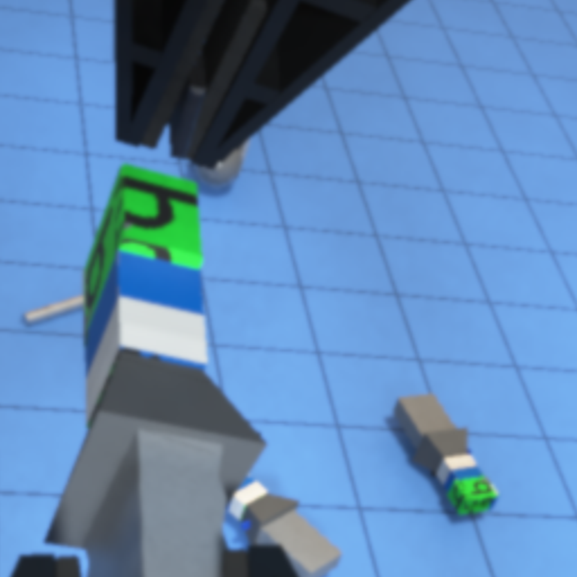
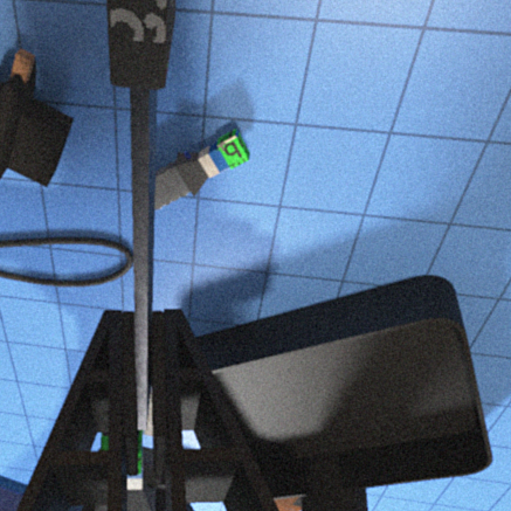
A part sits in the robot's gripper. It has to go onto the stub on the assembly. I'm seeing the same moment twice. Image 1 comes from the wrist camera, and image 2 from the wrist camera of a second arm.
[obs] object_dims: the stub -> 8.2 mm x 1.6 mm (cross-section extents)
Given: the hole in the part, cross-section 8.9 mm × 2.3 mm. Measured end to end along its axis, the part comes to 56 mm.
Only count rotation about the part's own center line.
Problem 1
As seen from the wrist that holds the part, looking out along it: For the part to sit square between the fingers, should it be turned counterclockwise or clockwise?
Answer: Counterclockwise
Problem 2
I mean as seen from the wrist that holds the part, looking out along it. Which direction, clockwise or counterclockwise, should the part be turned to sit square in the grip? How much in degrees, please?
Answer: 19.6° counterclockwise
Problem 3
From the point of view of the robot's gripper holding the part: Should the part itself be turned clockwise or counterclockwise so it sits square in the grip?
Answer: Counterclockwise
